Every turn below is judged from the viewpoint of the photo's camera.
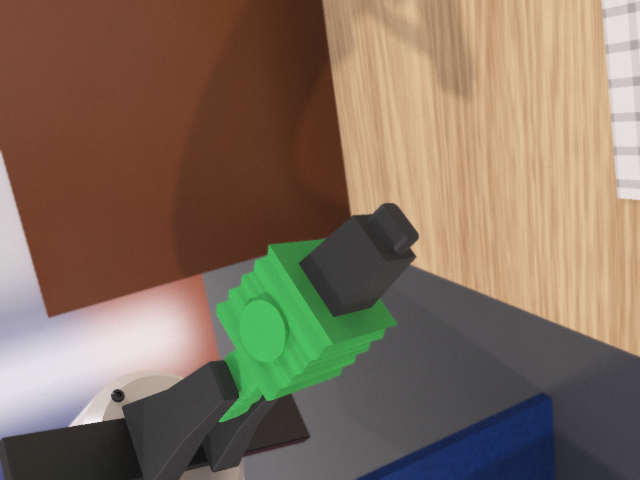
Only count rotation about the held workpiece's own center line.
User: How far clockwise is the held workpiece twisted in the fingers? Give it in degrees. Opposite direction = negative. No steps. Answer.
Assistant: -8
